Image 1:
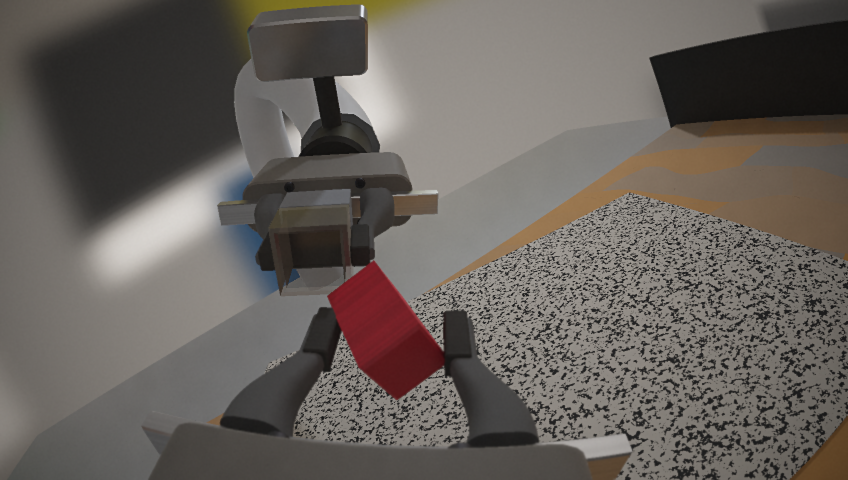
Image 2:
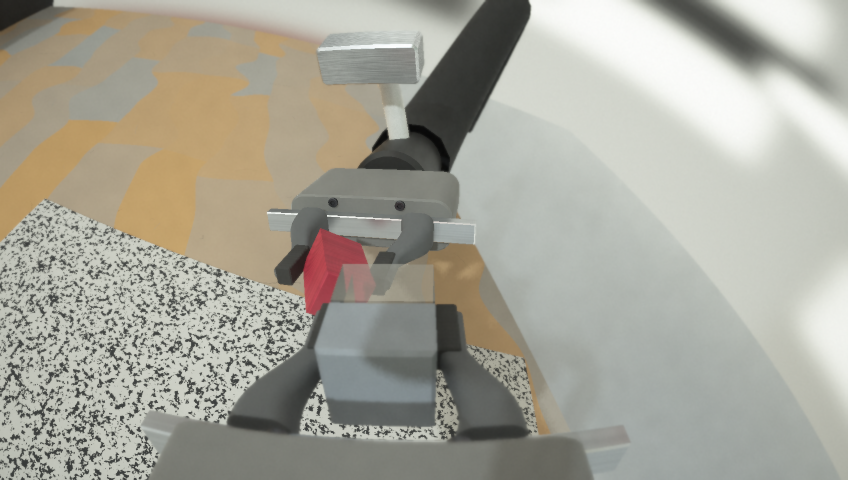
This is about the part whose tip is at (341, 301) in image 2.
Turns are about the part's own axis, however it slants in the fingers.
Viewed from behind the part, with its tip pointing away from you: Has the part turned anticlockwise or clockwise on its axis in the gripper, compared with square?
anticlockwise

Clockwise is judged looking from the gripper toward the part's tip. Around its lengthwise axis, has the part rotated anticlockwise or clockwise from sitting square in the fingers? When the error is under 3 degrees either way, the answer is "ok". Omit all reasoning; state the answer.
anticlockwise

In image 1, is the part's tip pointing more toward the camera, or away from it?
away

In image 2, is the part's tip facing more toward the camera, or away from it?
toward
